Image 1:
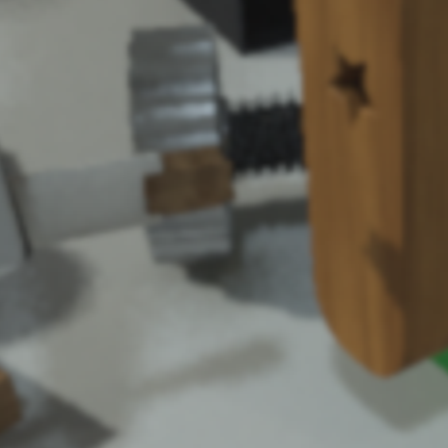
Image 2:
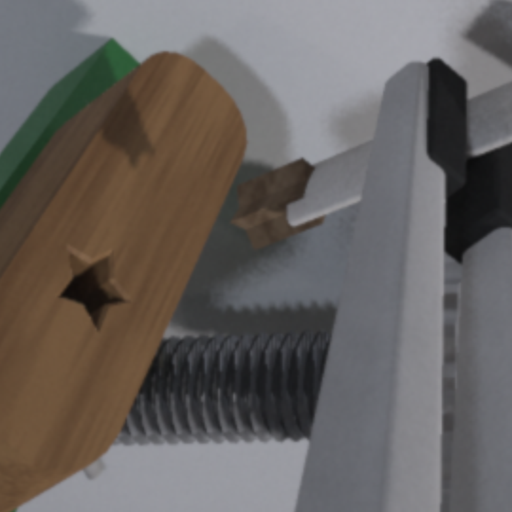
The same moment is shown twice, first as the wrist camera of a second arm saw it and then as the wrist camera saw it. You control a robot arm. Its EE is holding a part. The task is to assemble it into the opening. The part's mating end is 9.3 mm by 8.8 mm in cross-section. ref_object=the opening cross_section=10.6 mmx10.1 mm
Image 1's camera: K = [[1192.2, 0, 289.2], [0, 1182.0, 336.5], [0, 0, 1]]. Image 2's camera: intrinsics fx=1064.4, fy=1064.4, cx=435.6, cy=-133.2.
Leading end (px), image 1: (224,176)
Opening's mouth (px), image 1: (350,88)
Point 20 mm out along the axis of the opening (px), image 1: (225,132)
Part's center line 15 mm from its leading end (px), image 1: (125,194)
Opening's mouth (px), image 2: (94,284)
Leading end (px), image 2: (251,215)
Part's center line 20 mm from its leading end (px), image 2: (356,173)
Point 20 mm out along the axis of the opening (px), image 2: (190,217)
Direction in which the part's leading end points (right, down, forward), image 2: [-0.79, 0.43, 0.44]
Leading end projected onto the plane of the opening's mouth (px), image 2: (182,262)
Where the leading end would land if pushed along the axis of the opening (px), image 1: (312,143)

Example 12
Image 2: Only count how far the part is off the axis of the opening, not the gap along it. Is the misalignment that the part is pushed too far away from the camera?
Yes

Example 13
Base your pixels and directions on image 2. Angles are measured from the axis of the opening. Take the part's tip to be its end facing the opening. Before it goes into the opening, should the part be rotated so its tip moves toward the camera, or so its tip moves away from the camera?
It should be rotated so its tip moves toward the camera.

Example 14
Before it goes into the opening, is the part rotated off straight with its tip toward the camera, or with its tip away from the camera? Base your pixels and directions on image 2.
It's rotated with its tip away from the camera.

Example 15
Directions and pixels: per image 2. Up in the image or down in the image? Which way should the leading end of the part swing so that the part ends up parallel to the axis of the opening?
Down

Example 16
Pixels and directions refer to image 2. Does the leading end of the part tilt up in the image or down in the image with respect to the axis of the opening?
Up

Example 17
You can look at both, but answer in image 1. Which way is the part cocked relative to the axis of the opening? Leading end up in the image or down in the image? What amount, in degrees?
9.3° down

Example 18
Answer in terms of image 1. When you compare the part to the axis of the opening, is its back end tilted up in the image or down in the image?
Up
